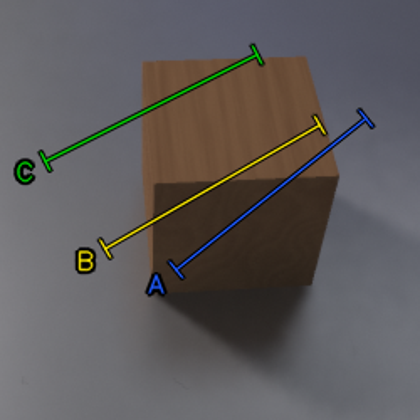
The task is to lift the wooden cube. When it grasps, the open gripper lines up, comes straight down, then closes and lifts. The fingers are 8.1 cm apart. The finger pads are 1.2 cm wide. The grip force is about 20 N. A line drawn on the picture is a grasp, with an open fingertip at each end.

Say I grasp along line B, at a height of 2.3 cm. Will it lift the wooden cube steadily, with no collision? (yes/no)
yes
